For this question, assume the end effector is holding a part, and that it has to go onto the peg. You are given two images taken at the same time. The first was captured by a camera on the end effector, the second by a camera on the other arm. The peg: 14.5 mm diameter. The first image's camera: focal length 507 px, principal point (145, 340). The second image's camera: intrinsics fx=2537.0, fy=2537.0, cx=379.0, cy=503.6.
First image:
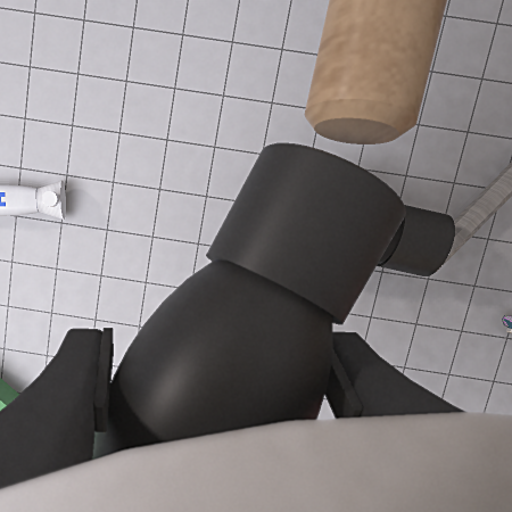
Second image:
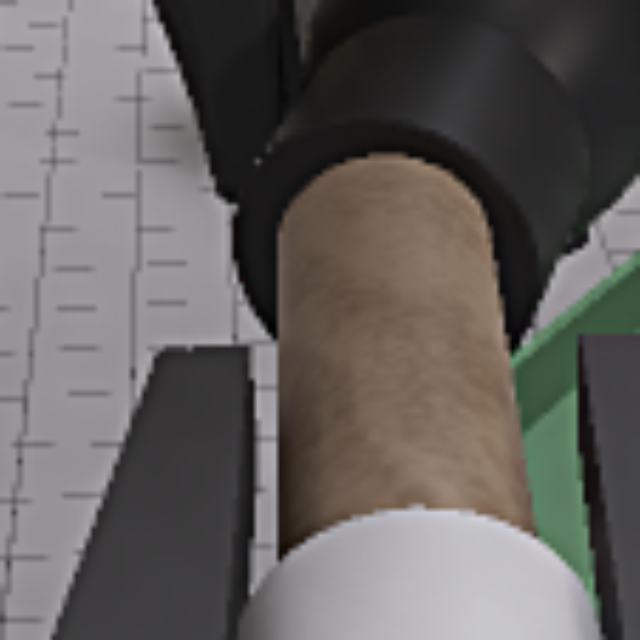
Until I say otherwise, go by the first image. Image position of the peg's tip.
(355, 132)
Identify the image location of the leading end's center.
(330, 183)
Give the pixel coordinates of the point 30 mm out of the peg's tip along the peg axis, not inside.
(305, 344)
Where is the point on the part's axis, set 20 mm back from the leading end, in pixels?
(264, 302)
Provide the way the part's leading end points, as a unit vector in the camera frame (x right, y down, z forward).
[0.47, -0.88, -0.11]
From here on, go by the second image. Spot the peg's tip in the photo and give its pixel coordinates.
(382, 241)
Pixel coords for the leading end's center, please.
(382, 264)
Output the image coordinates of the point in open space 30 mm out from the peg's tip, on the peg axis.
(367, 60)
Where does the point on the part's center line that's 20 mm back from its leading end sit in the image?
(449, 140)
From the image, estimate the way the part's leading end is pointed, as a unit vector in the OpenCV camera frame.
[-0.26, 0.55, -0.79]
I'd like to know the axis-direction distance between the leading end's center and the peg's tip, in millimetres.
6 mm
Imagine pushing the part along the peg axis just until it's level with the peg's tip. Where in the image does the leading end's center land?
(386, 307)
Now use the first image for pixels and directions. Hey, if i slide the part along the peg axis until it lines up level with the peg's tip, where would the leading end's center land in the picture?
(340, 141)
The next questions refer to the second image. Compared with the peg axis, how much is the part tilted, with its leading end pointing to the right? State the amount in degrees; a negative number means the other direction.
-17
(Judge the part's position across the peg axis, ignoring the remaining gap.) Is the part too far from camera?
Yes
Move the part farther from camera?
No
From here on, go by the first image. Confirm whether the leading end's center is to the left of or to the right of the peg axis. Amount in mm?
left, 2 mm
